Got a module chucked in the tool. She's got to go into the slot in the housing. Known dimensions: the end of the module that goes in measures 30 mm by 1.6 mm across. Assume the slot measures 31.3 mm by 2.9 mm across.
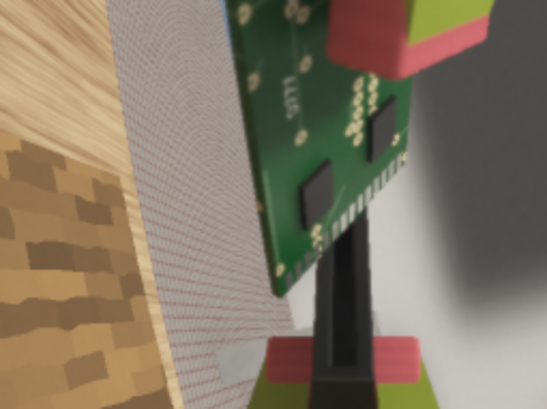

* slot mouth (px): (343, 278)
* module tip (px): (343, 224)
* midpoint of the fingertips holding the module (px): (359, 34)
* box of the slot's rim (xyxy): [331, 210, 354, 364]
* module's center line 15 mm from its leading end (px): (342, 151)
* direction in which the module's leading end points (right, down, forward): [0.01, 0.57, 0.82]
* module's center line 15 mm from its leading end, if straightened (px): (343, 134)
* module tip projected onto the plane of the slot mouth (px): (343, 252)
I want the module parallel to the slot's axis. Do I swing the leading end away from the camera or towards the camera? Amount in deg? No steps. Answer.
14° towards
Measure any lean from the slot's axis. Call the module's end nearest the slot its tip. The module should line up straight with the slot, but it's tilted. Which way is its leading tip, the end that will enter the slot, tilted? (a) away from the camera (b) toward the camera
a
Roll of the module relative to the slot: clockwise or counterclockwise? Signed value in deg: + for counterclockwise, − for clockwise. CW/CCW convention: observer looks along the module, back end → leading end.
-36
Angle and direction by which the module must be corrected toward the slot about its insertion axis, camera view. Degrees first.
36° counterclockwise
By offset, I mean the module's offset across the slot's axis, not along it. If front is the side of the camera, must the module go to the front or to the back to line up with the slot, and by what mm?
To the front, 5.7 mm.
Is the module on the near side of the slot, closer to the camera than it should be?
No
